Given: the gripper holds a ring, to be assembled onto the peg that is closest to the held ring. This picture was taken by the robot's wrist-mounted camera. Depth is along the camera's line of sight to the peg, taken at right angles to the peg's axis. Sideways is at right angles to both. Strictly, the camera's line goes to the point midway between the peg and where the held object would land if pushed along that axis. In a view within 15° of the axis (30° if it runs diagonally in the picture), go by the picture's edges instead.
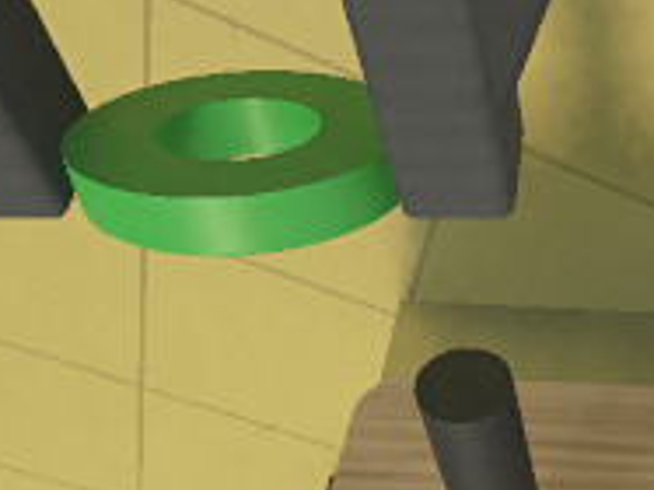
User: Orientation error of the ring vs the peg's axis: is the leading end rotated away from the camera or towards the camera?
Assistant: Towards
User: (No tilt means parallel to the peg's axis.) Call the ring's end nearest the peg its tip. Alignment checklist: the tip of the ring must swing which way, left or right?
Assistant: right
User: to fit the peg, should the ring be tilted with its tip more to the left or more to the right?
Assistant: right
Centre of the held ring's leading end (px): (254, 185)
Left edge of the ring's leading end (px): (83, 205)
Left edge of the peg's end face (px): (415, 398)
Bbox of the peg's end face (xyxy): [413, 347, 513, 423]
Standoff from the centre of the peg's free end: 25.4 mm
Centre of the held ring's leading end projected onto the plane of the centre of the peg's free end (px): (340, 392)
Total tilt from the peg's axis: 16.2°
